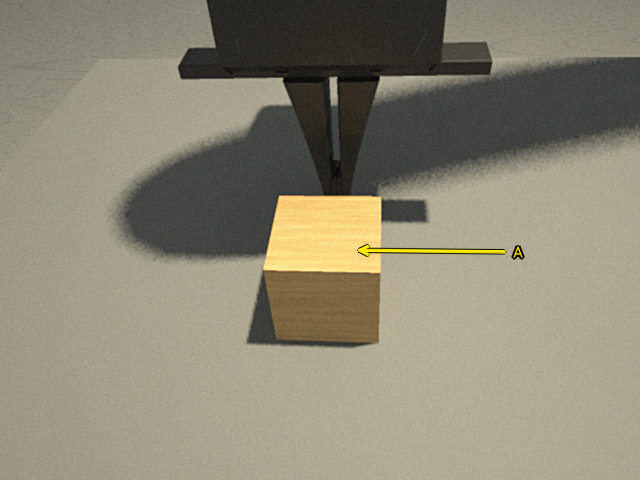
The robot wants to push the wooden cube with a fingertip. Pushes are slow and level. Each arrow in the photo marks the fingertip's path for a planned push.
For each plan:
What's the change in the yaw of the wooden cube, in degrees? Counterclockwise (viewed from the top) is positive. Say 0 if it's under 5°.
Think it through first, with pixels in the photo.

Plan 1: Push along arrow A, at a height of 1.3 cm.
Center of mass: [328, 268]
Path: [504, 251] to [359, 250]
Looking along the push, its line passes 1.7 cm right of the center of mass.
Pushing on the right turns it counterclockwise.
Answer: 19
